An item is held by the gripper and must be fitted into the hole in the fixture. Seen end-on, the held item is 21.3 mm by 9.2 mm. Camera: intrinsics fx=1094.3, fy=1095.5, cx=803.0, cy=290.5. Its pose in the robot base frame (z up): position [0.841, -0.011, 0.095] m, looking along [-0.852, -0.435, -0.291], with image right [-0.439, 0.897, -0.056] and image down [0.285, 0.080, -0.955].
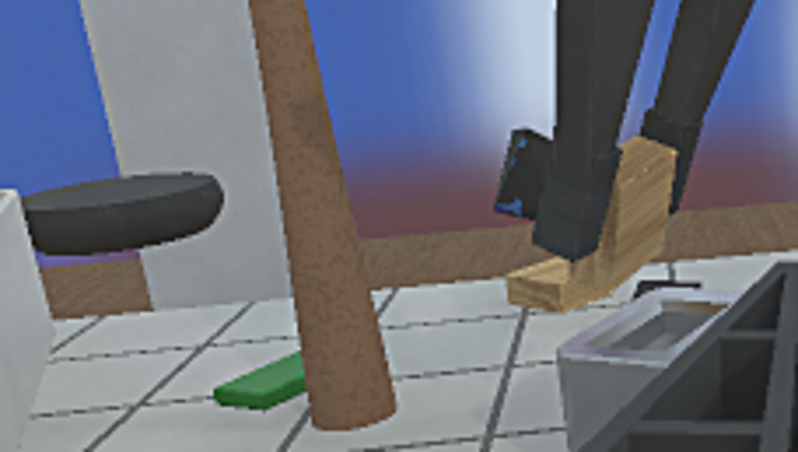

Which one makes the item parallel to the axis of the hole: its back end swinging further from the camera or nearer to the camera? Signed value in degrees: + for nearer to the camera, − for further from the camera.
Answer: -17

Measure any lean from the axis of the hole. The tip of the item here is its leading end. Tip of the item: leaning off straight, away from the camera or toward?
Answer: Away

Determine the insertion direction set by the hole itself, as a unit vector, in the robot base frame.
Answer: [0.00, 0.00, -1.00]

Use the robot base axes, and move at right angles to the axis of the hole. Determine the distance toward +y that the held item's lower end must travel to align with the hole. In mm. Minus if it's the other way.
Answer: 11.5

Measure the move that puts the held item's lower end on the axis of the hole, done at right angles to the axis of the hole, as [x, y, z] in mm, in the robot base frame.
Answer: [3.3, 11.5, 0.0]

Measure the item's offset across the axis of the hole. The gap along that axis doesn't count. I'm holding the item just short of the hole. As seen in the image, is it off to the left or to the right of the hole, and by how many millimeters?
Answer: To the left, 7.4 mm

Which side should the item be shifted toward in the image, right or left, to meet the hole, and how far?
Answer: Right, 7.4 mm

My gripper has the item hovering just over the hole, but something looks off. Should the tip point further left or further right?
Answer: Further right.

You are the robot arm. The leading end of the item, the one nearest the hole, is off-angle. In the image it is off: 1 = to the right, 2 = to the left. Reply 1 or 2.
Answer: 2

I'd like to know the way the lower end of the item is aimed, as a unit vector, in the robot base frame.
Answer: [-0.12, -0.33, -0.94]

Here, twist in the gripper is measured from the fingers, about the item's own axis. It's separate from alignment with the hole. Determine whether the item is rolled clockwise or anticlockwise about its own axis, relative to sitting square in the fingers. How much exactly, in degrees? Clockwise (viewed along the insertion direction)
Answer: anticlockwise, 1°

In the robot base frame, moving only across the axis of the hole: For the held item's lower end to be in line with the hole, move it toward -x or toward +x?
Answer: +x

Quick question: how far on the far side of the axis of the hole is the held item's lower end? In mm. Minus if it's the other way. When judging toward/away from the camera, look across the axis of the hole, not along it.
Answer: 9.4

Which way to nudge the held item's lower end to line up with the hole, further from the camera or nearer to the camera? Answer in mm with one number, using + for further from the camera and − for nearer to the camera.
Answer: -9.4
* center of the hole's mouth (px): (661, 323)
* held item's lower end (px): (617, 264)
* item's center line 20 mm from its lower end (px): (627, 176)
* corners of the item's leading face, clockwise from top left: (568, 278), (624, 236), (662, 251), (609, 295)
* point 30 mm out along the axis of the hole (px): (646, 172)
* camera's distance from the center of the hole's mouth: 21.7 cm
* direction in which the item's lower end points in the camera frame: [-0.19, 0.84, 0.52]
